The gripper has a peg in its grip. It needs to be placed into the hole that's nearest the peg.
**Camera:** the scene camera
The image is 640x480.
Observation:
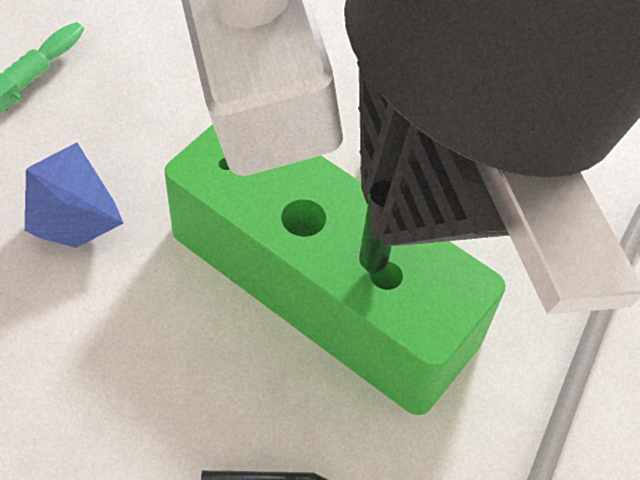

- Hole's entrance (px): [386, 275]
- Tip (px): [372, 268]
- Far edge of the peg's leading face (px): [373, 262]
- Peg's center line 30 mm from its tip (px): [383, 207]
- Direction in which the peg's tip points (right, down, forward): [-0.05, 0.54, 0.84]
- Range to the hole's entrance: 27.8 cm
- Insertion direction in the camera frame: [-0.05, 0.54, 0.84]
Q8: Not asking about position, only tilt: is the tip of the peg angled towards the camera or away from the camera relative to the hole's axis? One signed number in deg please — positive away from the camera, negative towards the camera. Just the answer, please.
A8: 0
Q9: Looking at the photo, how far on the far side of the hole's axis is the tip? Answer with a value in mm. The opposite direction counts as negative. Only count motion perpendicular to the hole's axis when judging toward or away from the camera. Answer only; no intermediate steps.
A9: 0.4
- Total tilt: 0°
